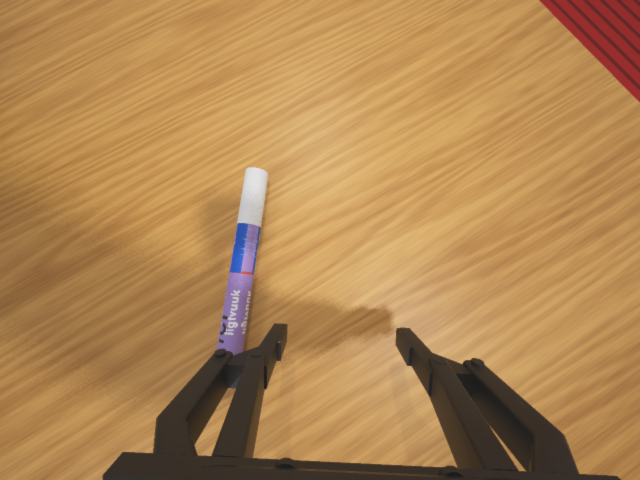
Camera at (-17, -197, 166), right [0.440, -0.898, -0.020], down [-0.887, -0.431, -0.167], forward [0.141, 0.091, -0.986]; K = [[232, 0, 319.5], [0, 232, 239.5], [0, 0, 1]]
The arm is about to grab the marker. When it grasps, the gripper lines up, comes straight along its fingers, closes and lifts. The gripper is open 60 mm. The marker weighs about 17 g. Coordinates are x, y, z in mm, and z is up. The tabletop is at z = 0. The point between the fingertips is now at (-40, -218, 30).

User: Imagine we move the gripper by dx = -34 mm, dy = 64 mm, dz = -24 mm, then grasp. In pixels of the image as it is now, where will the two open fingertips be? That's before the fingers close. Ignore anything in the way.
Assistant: (184, 326) and (274, 329)

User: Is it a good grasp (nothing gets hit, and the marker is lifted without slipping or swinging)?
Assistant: Yes.

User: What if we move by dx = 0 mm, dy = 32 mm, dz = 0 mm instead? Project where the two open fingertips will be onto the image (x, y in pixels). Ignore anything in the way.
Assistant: (238, 306) and (343, 309)

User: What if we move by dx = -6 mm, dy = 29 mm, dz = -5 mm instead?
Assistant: (239, 317) and (342, 321)

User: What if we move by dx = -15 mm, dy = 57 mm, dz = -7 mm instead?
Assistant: (193, 308) and (293, 311)
